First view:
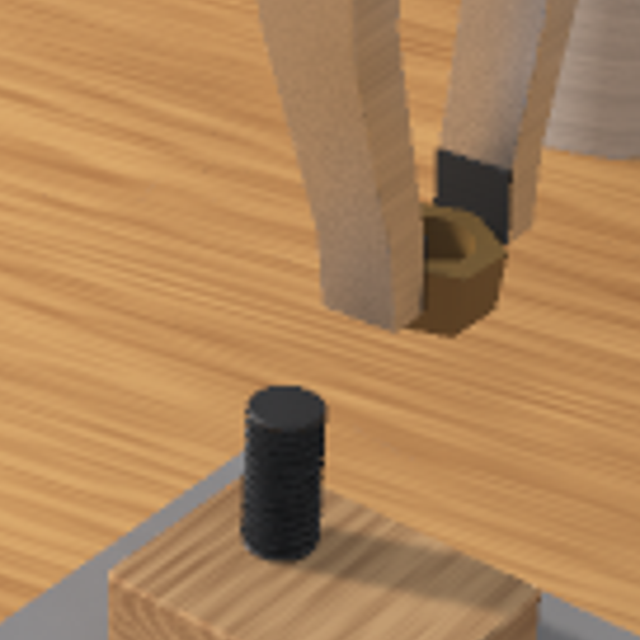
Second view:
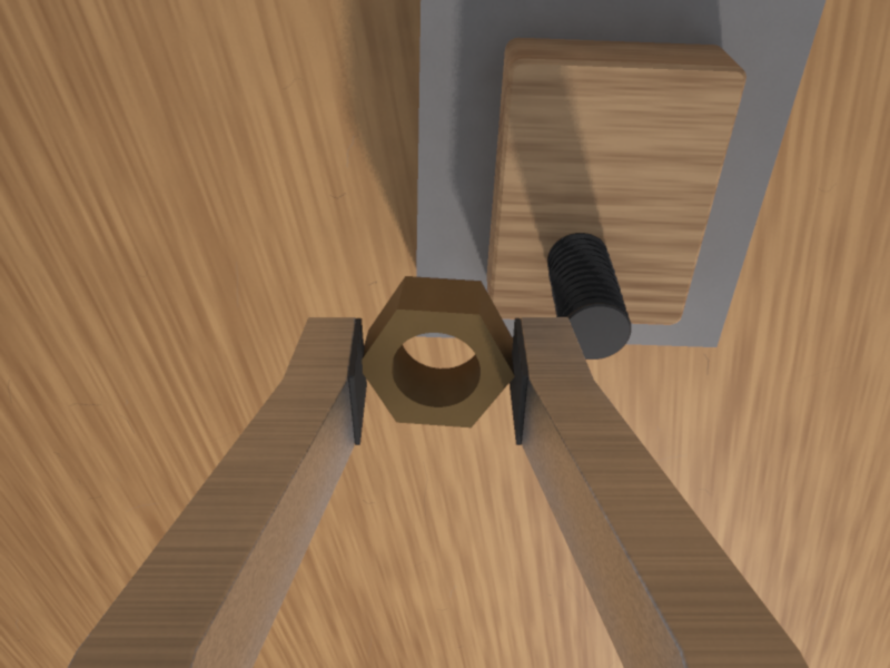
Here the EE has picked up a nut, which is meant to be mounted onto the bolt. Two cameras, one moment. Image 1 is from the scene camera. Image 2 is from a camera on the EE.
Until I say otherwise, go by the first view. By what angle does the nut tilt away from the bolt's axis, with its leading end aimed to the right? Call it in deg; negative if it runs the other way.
-6
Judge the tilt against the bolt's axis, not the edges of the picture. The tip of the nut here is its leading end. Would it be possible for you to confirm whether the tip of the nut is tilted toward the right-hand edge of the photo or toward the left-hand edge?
It is tilted toward the left-hand edge.
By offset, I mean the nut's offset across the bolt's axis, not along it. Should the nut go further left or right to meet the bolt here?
left
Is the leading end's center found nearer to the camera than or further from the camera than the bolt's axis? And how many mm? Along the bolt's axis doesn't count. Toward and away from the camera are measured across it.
Further, 25 mm
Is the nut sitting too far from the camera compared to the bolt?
Yes
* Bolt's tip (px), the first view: (286, 405)
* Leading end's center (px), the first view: (420, 297)
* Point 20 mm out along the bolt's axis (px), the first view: (291, 317)
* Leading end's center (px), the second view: (440, 333)
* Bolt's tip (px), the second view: (596, 333)
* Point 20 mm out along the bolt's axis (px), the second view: (611, 393)
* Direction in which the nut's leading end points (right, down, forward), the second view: [0.07, -0.51, 0.86]
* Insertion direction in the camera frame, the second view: [0.02, -0.59, 0.81]
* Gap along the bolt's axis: 11 mm
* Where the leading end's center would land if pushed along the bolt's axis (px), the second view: (441, 303)
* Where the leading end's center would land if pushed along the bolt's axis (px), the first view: (417, 343)
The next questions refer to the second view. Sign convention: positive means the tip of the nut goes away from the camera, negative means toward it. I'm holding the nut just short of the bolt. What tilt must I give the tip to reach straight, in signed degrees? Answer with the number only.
-6
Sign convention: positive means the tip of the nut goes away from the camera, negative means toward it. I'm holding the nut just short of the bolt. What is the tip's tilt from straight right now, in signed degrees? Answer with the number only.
6
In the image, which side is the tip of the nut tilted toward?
Right
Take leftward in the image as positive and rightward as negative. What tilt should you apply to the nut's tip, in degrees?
2°
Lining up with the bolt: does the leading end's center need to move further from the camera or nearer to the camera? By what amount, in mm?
Further, 13 mm
